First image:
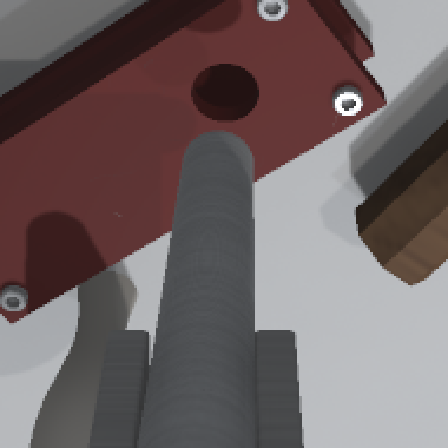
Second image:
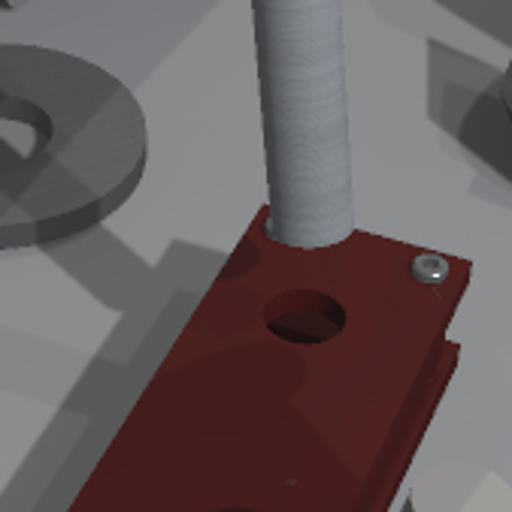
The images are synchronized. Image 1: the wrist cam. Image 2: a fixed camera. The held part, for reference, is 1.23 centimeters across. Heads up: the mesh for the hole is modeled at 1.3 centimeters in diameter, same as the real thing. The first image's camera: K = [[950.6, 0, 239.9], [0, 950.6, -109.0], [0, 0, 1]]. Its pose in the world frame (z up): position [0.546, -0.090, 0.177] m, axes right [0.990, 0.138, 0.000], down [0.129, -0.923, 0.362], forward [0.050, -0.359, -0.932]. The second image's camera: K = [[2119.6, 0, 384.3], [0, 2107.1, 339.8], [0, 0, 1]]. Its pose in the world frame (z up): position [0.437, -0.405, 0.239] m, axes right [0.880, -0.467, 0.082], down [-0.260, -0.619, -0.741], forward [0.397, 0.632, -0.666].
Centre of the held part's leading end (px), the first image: (218, 164)
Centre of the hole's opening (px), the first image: (225, 93)
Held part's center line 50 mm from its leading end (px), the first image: (203, 352)
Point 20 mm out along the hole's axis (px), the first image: (223, 158)
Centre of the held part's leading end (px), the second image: (312, 226)
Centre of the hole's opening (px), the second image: (304, 316)
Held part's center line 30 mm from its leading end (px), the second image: (299, 41)
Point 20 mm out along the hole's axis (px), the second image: (312, 215)
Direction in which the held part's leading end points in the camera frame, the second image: [0.05, 0.84, 0.54]
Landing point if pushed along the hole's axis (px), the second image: (305, 324)
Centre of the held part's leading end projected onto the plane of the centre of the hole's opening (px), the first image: (220, 100)

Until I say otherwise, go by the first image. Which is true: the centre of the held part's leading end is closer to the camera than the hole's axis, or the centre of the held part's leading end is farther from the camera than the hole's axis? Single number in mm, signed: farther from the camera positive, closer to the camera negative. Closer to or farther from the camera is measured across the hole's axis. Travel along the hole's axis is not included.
1.7

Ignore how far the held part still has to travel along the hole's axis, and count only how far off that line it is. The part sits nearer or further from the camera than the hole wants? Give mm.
Further, 1.7 mm.

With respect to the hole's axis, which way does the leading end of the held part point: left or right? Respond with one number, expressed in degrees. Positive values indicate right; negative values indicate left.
1

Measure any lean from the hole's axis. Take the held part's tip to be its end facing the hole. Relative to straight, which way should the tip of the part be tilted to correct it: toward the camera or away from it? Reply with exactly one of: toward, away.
toward

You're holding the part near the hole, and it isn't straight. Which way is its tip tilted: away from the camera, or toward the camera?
away

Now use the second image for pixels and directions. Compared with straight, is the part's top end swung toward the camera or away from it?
The top end is swung away from the camera.
